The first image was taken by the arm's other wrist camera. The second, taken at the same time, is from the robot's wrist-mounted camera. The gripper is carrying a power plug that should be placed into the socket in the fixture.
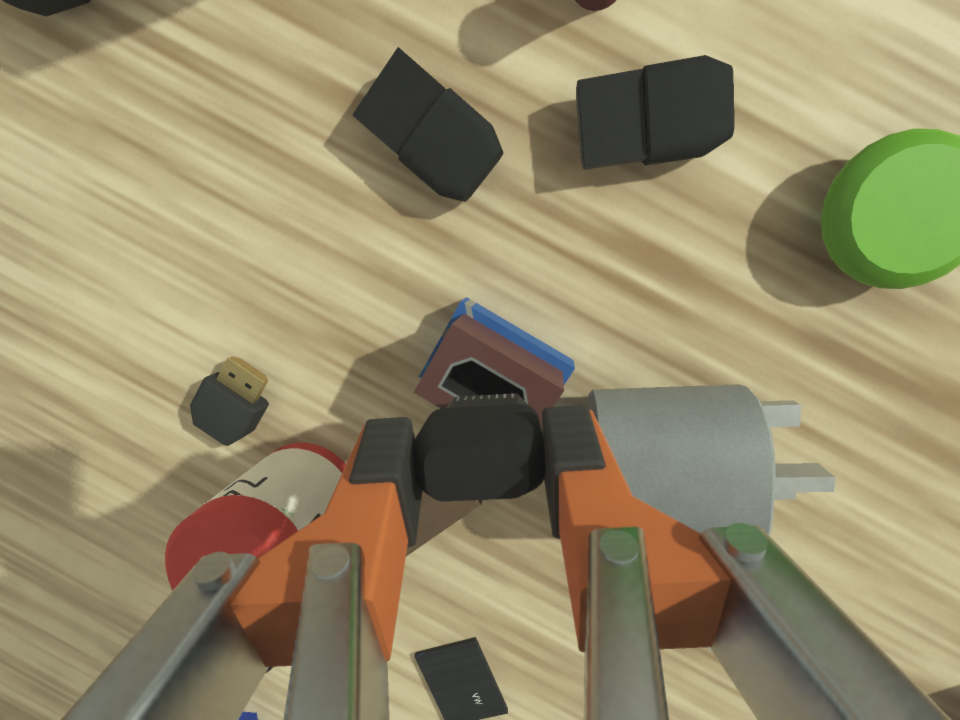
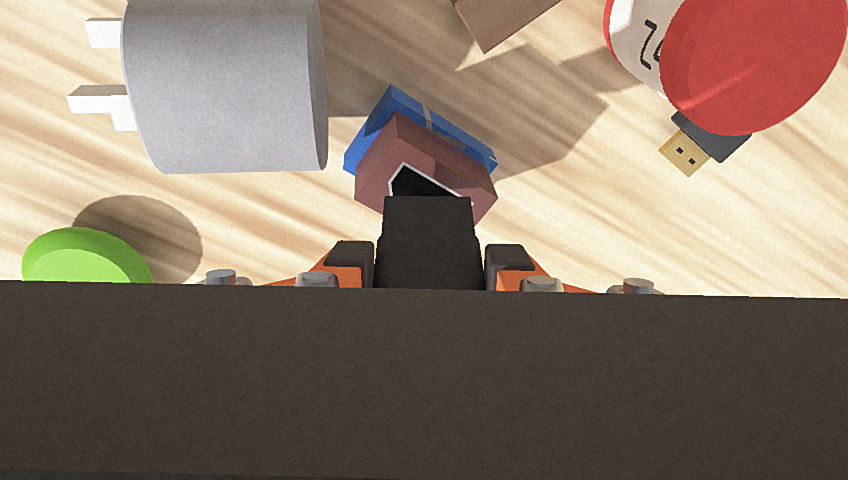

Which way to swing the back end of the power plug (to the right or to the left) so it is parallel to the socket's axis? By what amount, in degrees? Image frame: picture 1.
left, 2°

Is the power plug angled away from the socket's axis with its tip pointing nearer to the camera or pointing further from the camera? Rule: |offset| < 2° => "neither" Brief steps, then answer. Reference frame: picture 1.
If it were straight, the power plug would be seen about 20° from end-on
It's seen about 15° from end-on
Its back end leans 20 - 15 = 5° nearer to the camera, so its tip points further from the camera
So: further

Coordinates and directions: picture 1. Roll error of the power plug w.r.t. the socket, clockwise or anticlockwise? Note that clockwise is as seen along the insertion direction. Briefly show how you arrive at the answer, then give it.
Across its tip, its midline runs from (442, 416) to (531, 411)
Matched to the socket, that would run from (448, 391) to (525, 436)
So it's rolled about 34° anticlockwise
So: anticlockwise

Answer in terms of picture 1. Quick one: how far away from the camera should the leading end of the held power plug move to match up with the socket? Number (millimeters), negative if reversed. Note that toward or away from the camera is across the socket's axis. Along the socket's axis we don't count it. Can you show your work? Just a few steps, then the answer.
Picture 1: tip at (487, 414), socket at (487, 391)
Picture 2: tip at (427, 211), socket at (427, 199)
Let g be the gap along the axis, d the offset away from picture 1's camera, and s the offset to the right in picture 1
s ≈ 1.9 mm
In picture 1 it looks 4.9 mm out along the axis: 0.31 g + 0.95 d - 0.02 s = 4.9
In picture 2 it looks 3.0 mm out along the axis: 0.49 g - 0.72 d - 0.49 s = 3.0
Solving: g = 10.6 mm, d = 1.7 mm
So: -1.7

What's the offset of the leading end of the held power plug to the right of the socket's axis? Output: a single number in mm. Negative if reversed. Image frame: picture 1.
1.9

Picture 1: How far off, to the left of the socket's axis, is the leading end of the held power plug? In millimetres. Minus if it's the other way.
-1.9
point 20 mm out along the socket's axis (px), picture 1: (476, 417)
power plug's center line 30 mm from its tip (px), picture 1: (479, 458)
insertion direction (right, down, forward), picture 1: [0.13, -0.22, 0.97]
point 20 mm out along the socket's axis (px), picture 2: (434, 240)
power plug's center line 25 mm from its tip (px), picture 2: (428, 277)
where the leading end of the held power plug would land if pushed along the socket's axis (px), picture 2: (423, 191)
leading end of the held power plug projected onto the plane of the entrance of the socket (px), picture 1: (492, 400)

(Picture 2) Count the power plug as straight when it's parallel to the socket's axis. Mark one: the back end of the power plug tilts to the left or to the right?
left
